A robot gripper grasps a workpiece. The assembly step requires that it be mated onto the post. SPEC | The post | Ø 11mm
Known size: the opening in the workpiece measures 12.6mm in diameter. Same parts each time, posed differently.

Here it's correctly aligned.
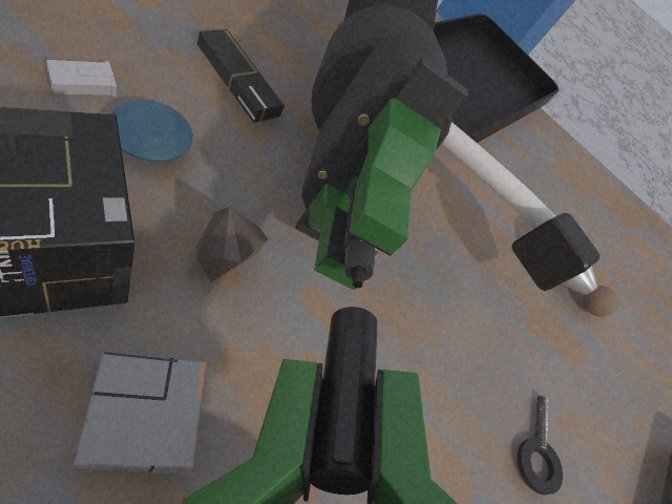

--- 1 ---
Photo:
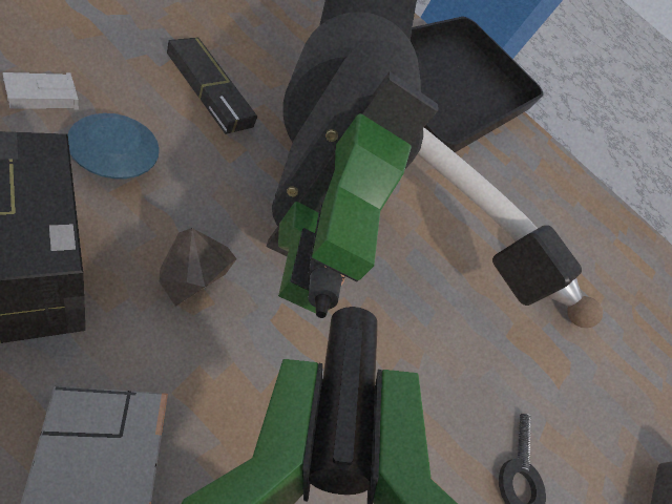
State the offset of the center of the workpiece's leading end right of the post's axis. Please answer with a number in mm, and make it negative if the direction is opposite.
10.6
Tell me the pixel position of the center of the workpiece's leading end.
(354, 321)
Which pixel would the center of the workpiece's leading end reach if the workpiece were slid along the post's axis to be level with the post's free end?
(354, 315)

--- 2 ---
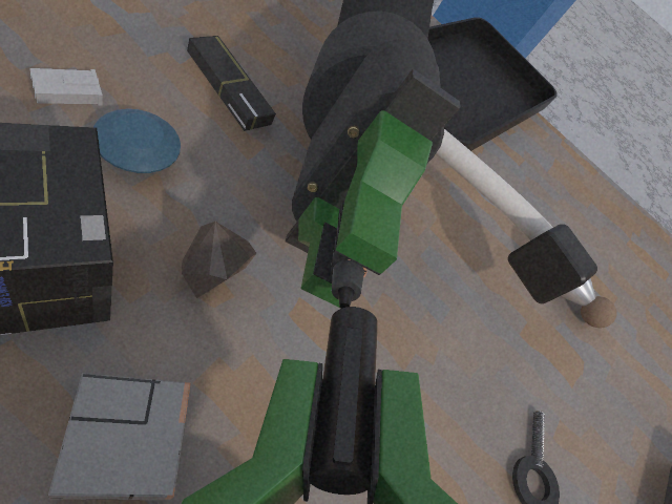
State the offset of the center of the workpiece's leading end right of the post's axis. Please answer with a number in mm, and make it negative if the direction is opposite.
3.6
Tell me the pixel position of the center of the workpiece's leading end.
(354, 321)
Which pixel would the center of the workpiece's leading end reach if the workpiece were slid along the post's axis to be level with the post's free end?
(355, 305)

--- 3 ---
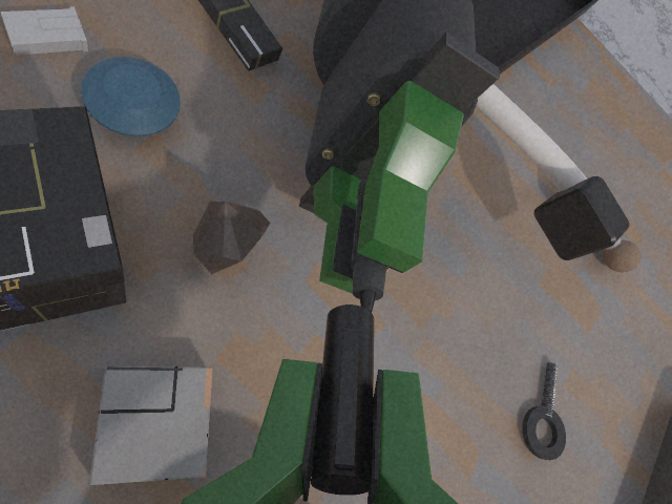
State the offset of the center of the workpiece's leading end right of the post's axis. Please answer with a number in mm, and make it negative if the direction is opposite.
-4.7
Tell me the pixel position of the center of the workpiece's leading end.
(350, 318)
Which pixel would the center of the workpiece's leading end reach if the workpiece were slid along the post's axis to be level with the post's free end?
(351, 310)

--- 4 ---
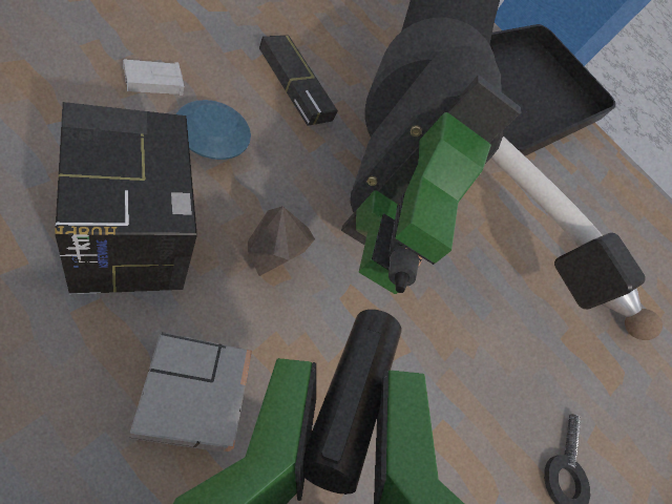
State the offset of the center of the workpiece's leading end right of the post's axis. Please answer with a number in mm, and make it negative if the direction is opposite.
-5.1
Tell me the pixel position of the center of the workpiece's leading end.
(378, 324)
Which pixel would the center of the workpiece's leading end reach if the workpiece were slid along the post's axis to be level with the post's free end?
(387, 273)

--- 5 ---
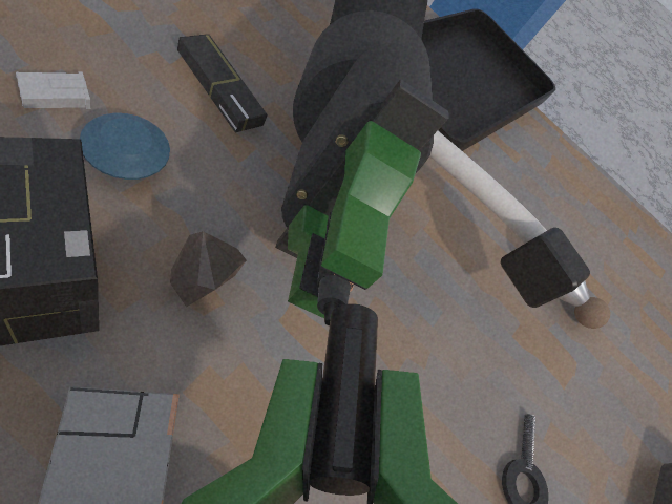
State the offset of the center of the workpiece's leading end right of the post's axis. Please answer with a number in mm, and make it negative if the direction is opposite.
7.5
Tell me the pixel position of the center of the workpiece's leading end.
(354, 317)
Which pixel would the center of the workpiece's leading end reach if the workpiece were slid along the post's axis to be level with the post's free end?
(354, 311)

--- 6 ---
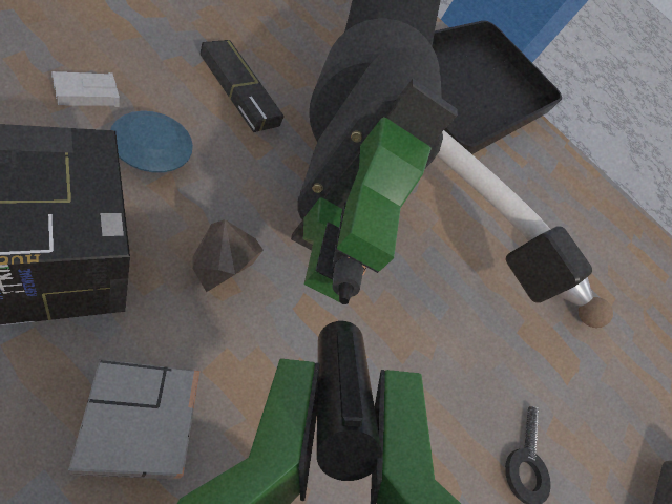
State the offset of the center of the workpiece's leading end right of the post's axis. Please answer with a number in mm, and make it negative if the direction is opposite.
0.7
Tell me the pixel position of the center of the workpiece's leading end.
(340, 340)
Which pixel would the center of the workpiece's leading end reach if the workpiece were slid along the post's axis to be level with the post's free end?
(346, 302)

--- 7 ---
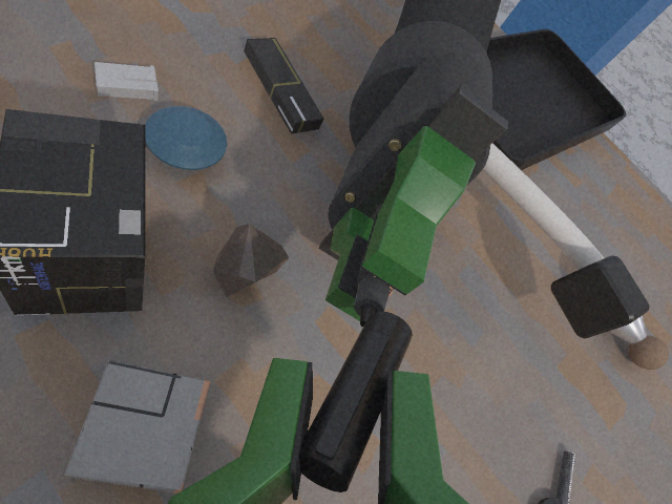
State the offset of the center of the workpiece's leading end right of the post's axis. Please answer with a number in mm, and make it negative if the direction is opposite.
7.7
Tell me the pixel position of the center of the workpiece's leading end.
(389, 328)
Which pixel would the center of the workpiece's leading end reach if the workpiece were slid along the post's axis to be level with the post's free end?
(390, 324)
